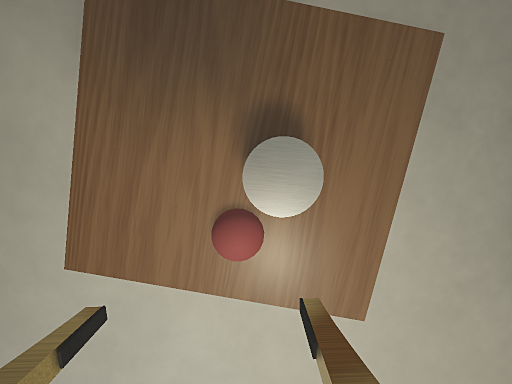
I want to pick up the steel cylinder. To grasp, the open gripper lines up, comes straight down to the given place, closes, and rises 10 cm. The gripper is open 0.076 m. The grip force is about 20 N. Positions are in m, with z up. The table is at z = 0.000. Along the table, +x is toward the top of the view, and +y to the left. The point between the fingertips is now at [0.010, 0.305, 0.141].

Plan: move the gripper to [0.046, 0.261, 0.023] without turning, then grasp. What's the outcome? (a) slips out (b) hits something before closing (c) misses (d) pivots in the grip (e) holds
e

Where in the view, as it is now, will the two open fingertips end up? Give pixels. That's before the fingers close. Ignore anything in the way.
[238, 185] and [327, 181]

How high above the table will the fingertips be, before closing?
0.023 m

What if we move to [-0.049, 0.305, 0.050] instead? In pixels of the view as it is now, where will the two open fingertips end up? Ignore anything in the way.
[183, 305] and [277, 302]

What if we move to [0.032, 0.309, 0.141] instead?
[91, 259] and [290, 251]

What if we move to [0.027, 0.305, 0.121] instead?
[129, 250] and [292, 243]

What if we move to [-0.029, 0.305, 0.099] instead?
[156, 325] and [285, 320]

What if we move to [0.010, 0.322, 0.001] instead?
[177, 220] and [256, 216]
